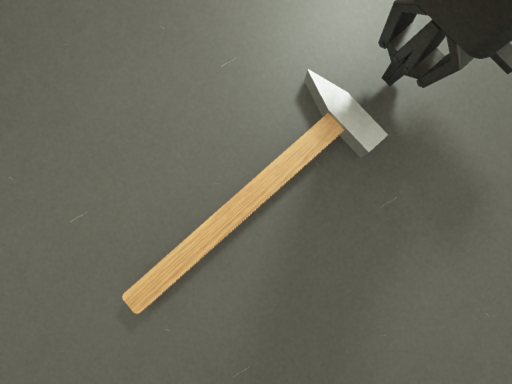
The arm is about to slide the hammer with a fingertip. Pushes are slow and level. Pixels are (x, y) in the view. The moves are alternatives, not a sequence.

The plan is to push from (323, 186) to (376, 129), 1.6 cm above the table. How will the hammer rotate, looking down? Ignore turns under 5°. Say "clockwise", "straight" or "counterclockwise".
counterclockwise

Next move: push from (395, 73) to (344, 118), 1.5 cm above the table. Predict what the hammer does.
It slides along with almost no turn.

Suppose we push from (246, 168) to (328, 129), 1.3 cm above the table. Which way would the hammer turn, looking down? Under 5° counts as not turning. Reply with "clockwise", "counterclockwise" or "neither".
counterclockwise

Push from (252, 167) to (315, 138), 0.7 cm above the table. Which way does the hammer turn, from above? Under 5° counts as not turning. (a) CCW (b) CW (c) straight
a

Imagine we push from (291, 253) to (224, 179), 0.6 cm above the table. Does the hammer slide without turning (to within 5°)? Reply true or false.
false

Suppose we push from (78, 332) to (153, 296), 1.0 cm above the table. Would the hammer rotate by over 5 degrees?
No

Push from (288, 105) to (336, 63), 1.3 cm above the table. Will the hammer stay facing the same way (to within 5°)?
No

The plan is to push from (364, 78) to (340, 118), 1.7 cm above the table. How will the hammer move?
It slides along with almost no turn.

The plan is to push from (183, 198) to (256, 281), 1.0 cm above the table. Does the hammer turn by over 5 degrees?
Yes

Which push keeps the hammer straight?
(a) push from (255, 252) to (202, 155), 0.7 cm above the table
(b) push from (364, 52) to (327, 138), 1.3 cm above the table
(b)
